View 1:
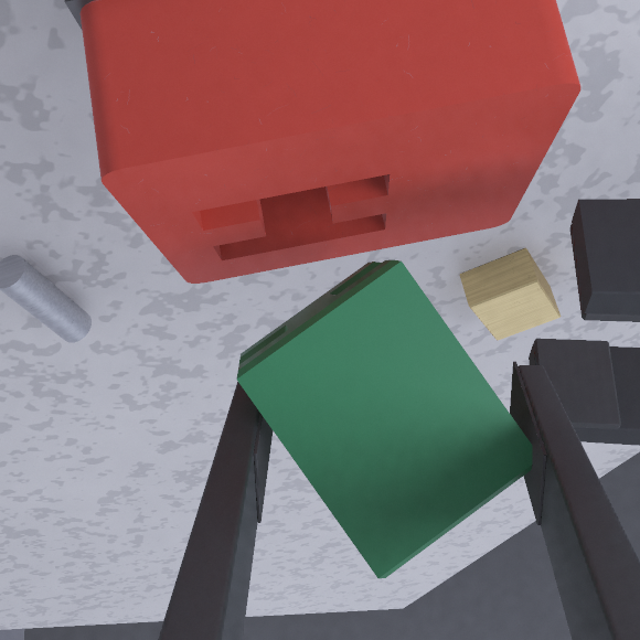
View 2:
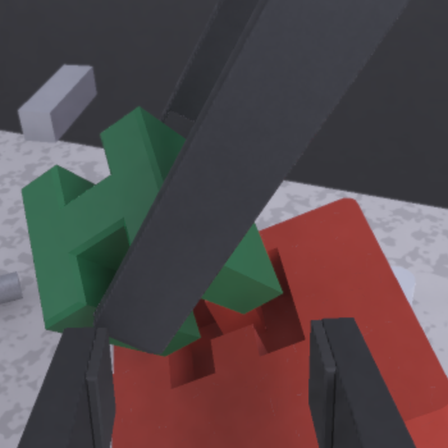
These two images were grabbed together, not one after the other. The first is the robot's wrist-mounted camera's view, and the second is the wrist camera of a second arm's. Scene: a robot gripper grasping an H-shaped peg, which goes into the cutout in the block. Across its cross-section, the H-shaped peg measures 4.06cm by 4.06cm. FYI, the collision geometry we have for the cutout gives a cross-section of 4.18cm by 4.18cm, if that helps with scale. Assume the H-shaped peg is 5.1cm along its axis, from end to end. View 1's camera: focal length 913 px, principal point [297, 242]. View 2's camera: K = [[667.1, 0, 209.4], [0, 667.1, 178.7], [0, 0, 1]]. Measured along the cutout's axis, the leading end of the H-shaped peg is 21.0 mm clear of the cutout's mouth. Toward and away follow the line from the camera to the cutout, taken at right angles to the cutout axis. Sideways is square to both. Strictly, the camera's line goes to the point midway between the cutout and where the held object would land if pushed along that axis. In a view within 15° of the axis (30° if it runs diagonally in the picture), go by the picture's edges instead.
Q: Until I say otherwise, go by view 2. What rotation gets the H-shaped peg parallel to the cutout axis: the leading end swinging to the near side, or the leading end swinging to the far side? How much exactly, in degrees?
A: 21.6° to the near side

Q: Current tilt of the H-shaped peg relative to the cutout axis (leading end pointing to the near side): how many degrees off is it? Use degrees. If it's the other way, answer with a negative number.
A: -21.6

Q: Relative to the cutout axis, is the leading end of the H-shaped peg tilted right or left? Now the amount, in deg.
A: 20.0° right

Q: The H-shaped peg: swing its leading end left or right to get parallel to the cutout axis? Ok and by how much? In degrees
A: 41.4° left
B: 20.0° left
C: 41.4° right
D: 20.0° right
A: B

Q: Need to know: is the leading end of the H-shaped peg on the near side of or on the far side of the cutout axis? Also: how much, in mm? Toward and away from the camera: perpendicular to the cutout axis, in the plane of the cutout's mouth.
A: 1 mm to the far side

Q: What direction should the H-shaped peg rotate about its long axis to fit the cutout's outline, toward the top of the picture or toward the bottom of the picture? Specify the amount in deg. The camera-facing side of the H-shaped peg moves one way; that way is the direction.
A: 1.1° up
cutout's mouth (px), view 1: [297, 221]
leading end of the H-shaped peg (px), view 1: [309, 310]
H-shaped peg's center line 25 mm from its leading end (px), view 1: [374, 402]
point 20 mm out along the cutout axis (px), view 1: [313, 306]
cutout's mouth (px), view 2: [227, 313]
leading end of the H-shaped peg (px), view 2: [203, 264]
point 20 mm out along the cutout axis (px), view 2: [203, 269]
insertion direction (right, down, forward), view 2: [0.38, 0.75, 0.54]
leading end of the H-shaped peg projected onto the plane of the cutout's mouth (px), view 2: [229, 310]
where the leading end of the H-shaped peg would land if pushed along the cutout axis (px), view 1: [293, 221]

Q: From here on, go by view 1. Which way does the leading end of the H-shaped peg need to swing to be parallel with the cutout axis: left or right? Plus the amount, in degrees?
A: 24.8° right

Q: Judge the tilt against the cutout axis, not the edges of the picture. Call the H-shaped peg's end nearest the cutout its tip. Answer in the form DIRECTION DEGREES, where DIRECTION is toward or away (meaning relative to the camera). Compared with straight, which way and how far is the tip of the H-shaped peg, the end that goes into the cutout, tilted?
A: toward 15.7
